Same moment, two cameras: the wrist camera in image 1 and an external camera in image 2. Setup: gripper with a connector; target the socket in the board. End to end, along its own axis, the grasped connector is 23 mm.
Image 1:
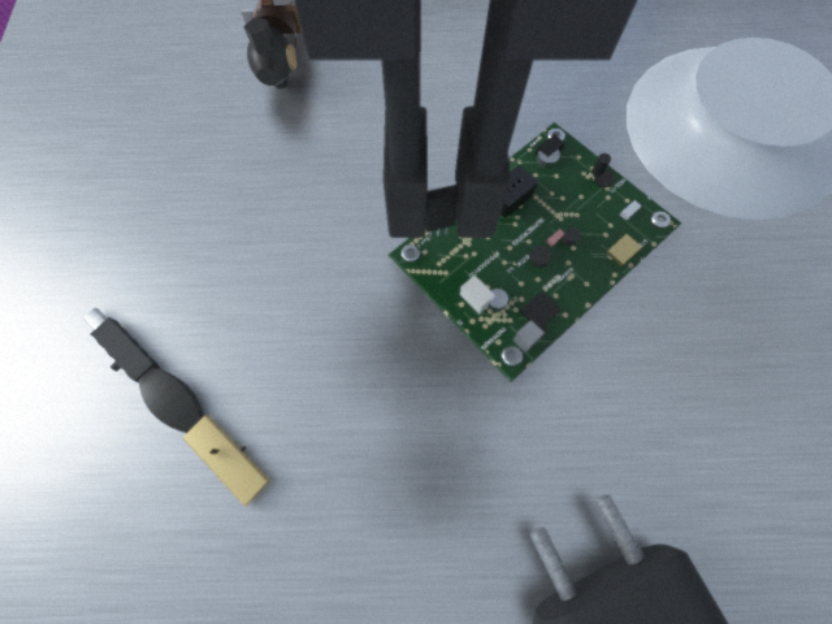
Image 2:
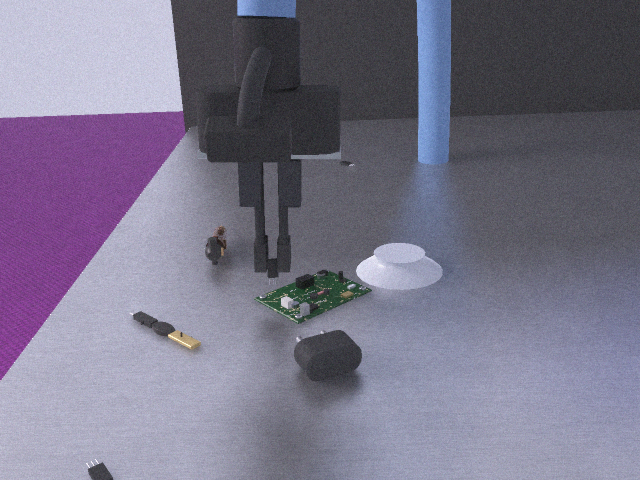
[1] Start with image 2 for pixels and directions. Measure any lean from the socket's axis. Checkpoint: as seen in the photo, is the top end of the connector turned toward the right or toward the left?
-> right
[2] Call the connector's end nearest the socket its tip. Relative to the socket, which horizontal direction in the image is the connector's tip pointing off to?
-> Left
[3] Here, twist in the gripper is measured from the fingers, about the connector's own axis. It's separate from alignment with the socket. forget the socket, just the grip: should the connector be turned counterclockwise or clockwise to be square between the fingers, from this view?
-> clockwise
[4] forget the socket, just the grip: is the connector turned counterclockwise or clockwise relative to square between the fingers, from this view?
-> counterclockwise
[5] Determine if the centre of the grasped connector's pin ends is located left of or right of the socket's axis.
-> left
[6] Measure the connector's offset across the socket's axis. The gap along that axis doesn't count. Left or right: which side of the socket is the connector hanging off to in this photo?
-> left
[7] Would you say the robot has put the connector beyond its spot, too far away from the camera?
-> No
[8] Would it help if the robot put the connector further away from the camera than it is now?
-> Yes
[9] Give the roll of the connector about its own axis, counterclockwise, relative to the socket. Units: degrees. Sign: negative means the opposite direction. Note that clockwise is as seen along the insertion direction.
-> -26
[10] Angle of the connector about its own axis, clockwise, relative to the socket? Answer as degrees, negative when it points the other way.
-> +26
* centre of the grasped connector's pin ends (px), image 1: (438, 235)
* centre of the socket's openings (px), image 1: (514, 185)
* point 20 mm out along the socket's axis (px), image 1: (525, 144)
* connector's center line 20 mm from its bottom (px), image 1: (441, 198)
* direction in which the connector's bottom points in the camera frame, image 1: [0.00, 0.34, 0.94]
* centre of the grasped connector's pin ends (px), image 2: (273, 284)
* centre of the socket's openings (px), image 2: (304, 277)
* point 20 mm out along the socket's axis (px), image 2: (303, 256)
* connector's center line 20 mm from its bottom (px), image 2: (272, 262)
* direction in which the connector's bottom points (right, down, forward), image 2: [0.00, 0.93, 0.37]
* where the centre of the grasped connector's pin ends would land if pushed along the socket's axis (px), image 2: (273, 289)
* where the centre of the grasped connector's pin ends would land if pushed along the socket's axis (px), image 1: (438, 242)
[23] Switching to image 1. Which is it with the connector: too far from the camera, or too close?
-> Too close to the camera, 25.3 mm.
